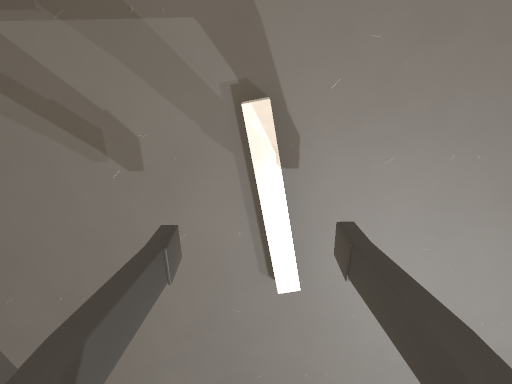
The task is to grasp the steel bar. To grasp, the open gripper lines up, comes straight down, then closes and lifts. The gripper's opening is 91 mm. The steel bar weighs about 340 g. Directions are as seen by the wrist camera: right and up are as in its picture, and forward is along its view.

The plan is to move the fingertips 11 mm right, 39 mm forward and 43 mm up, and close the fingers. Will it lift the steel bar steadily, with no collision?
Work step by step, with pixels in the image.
Open fingertips: (209, 172) and (336, 169)
Their height above the table: 8 mm
Way in: clear.
The fingers overlap it by 8 mm from their tips.
Width at the pads: 21 mm
Once gripped, the pads press on it head-on.
Weight: about 340 g
Center of mass: (273, 204), 26 mm horizontally from the middle of where it's gripped
The pads can hold that.
Answer: Yes.

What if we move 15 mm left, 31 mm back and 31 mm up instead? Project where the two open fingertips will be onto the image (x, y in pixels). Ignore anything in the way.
(134, 187) and (320, 183)

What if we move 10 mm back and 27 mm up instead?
(175, 196) and (339, 193)

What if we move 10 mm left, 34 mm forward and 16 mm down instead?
(178, 256) and (308, 253)
